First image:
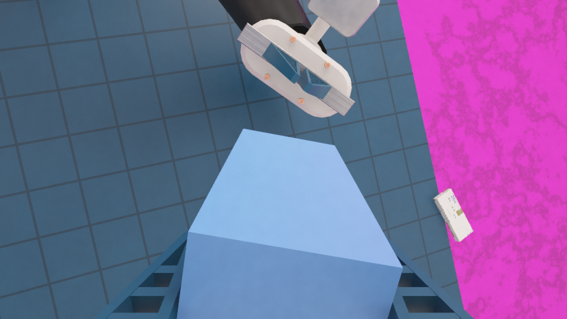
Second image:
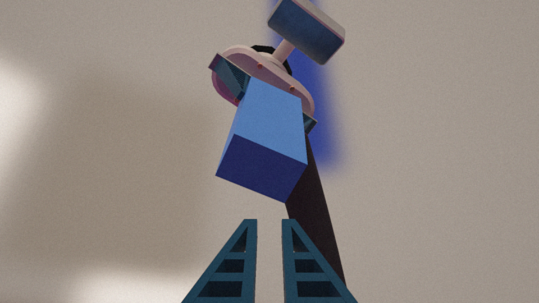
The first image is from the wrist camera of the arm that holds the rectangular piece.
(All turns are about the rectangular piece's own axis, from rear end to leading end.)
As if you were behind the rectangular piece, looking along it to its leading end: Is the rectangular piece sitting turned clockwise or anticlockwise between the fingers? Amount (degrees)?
10.6 deg clockwise
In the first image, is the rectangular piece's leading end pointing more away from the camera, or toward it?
away
